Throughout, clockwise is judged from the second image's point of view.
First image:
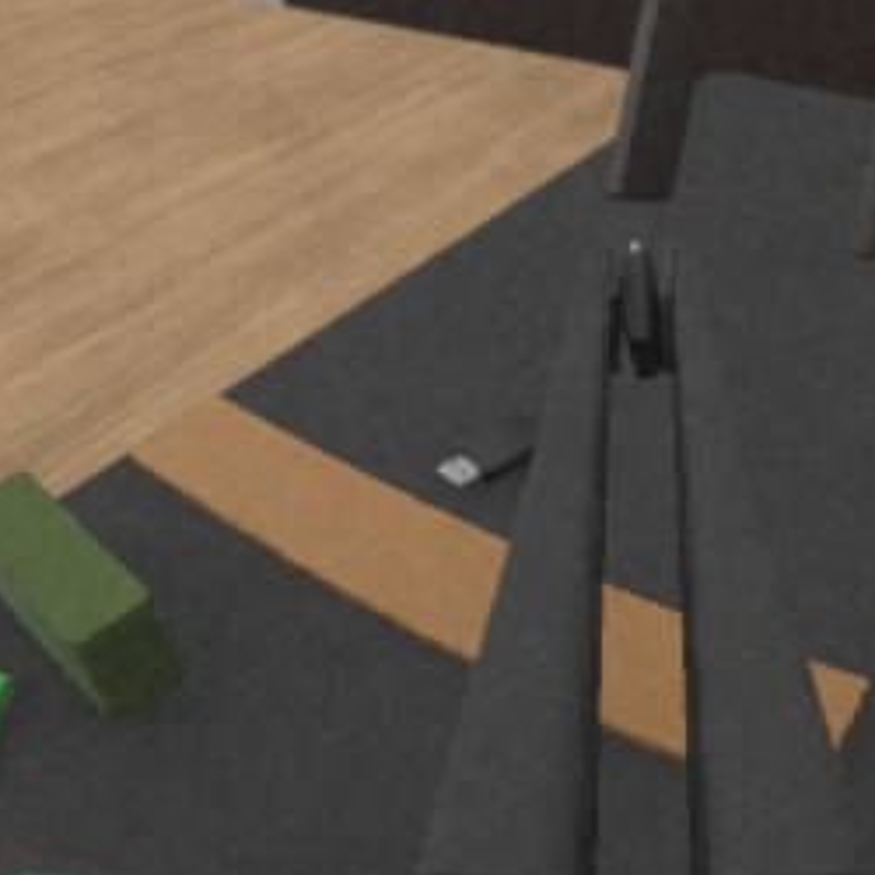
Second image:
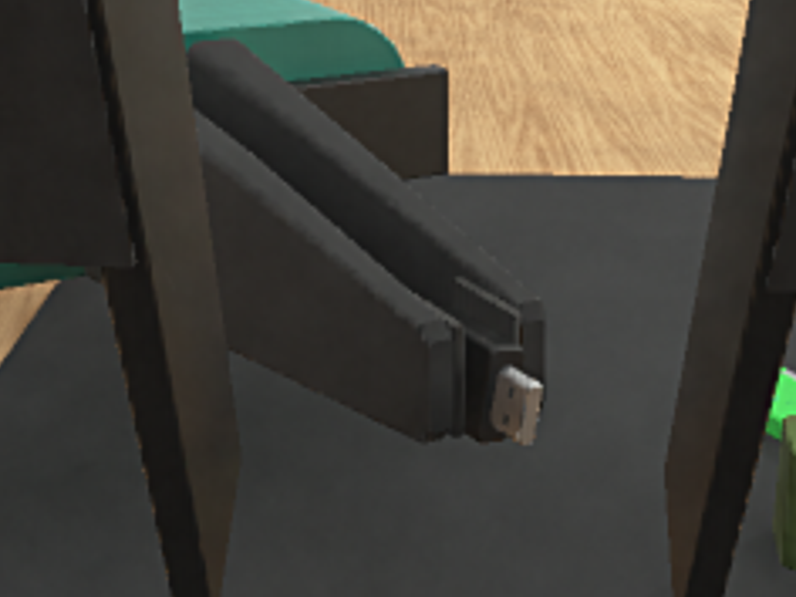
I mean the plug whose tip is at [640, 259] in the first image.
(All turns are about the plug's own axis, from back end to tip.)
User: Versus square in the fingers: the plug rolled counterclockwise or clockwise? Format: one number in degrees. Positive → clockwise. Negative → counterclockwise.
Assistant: 12
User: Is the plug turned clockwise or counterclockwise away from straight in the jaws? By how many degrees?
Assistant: Clockwise, 12°
